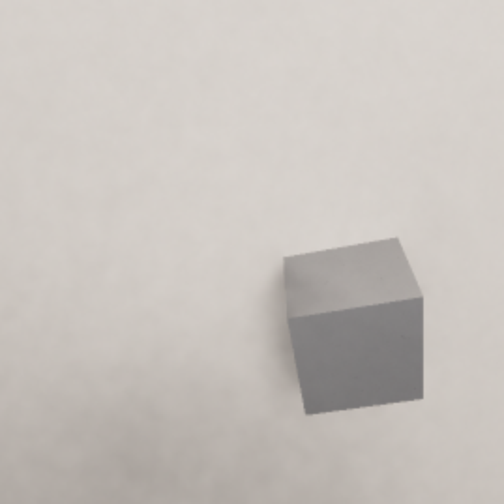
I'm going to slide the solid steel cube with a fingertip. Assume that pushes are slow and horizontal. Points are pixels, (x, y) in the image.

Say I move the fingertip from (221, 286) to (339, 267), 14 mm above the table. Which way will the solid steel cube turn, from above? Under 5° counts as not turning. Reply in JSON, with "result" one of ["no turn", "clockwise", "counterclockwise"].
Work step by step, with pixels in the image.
In the image, it goes mostly right.
The center of mass is at (351, 326). Projected to the push's height, it's at (348, 312).
The push's line passes above the center of mass.
Pushing right, above the center of mass, turns it clockwise.
Answer: {"result": "clockwise"}
